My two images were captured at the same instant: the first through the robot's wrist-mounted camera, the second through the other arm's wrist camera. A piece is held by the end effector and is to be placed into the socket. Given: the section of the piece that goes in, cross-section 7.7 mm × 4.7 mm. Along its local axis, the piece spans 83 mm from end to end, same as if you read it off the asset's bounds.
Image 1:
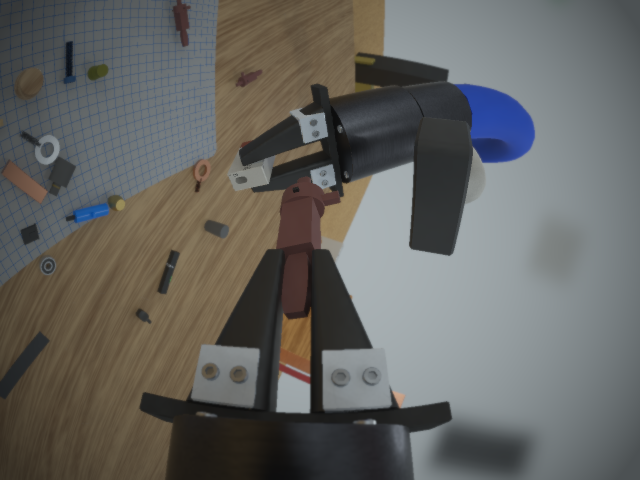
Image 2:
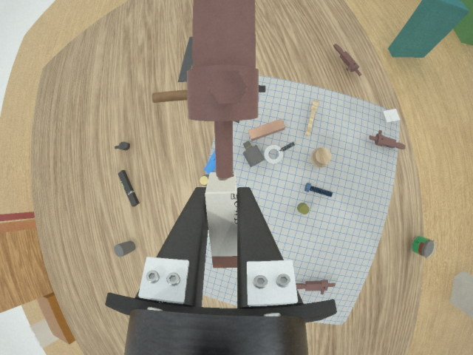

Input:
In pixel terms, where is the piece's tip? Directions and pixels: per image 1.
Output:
[304, 180]
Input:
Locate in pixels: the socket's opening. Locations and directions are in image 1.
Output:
[241, 180]
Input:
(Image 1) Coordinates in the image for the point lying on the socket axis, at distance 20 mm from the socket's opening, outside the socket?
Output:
[234, 198]
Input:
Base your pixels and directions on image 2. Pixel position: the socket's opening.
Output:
[223, 177]
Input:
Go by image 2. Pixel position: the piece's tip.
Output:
[224, 173]
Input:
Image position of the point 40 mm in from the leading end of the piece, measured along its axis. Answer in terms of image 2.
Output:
[222, 25]
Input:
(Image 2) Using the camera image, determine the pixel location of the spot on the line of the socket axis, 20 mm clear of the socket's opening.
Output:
[221, 138]
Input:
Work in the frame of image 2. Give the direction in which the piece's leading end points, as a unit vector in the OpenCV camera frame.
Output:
[0.00, 0.92, 0.39]
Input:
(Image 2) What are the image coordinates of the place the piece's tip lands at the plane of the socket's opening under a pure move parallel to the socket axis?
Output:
[226, 229]
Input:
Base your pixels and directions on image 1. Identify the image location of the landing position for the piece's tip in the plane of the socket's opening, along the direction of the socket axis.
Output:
[305, 163]
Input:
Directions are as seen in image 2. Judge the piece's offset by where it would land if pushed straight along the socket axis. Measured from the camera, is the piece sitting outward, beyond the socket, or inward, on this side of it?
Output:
Inward
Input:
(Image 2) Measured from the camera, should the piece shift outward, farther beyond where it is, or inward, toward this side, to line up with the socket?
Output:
Outward
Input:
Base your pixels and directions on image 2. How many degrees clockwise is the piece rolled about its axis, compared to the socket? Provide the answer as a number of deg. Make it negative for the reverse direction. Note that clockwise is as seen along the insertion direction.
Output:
-5
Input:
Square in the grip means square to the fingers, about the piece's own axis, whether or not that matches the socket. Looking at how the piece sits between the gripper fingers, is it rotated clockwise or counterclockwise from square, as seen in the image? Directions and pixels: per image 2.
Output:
Counterclockwise
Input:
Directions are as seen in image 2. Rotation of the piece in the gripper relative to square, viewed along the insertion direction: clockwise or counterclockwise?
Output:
Counterclockwise
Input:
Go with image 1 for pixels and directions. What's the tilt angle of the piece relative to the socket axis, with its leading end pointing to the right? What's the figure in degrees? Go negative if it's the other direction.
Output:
1
